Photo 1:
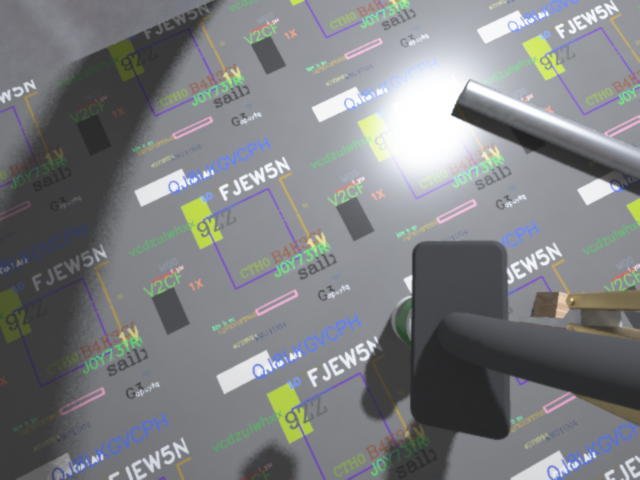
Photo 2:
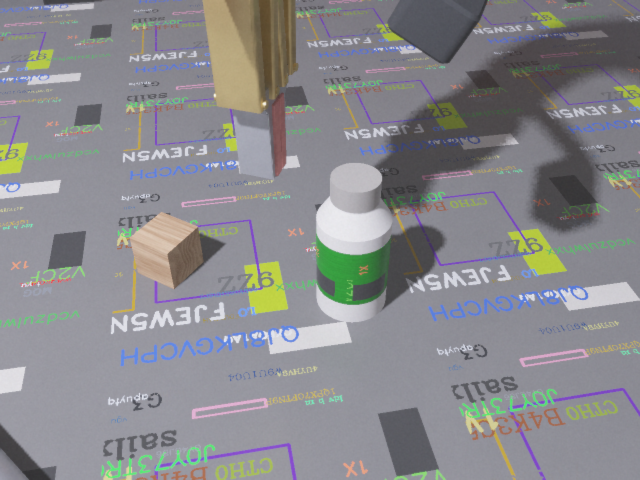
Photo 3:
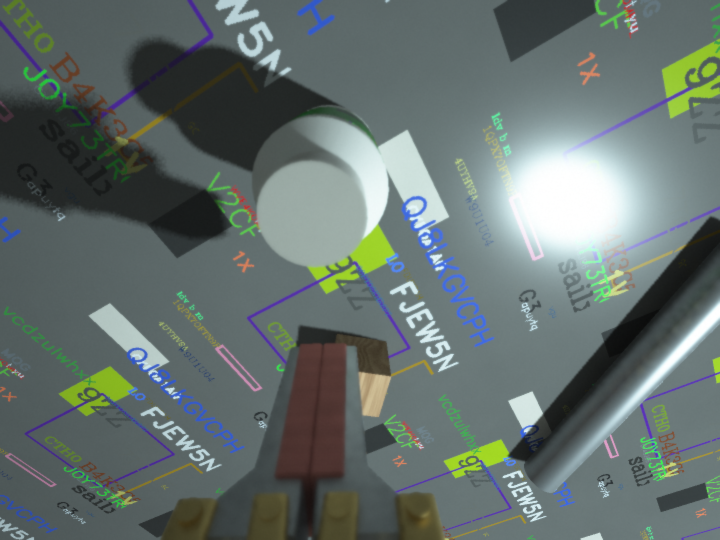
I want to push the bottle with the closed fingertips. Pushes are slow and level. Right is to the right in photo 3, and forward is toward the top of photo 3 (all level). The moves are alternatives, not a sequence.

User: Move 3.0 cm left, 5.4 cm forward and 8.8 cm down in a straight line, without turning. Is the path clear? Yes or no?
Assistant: No

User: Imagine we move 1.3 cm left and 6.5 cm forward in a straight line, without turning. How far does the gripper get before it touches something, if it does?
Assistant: About 2.9 cm

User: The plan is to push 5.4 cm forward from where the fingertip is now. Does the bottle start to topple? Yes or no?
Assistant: Yes

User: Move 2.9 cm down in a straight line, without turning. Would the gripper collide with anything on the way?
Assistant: No.

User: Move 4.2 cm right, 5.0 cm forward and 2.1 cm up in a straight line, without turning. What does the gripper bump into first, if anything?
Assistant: Nothing
